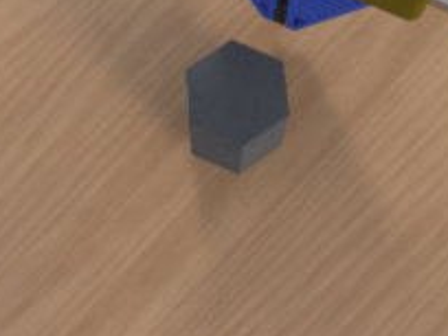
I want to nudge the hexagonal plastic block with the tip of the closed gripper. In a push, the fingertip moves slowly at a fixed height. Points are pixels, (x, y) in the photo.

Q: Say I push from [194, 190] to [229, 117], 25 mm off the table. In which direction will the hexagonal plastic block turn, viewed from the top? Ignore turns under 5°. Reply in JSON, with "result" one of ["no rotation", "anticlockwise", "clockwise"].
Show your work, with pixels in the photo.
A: In the photo, it goes mostly up.
The center of mass is at [235, 109]. Projected to the push's height, it's at [236, 103].
The push's line passes through the center of mass.
Pushing up, through the center of mass, slides it with almost no turn.
Answer: {"result": "no rotation"}
